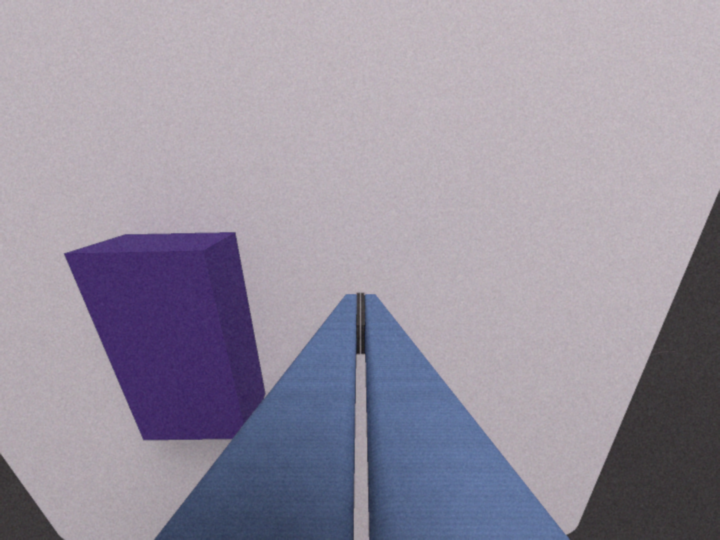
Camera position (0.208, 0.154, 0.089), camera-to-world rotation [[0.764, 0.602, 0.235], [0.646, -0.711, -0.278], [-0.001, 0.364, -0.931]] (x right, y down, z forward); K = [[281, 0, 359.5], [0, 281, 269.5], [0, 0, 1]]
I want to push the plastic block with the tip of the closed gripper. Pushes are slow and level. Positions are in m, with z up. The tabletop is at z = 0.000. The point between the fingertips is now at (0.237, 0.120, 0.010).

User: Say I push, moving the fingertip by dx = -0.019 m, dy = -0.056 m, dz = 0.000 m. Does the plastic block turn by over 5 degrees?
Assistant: Yes.

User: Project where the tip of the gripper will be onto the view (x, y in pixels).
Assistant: (219, 380)

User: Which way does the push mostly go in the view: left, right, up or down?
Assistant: left

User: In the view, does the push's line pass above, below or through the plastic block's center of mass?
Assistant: Below it

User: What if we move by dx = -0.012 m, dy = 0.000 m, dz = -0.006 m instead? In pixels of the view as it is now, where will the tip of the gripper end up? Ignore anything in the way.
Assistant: (333, 276)

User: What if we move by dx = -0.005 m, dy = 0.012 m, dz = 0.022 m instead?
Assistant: (379, 305)
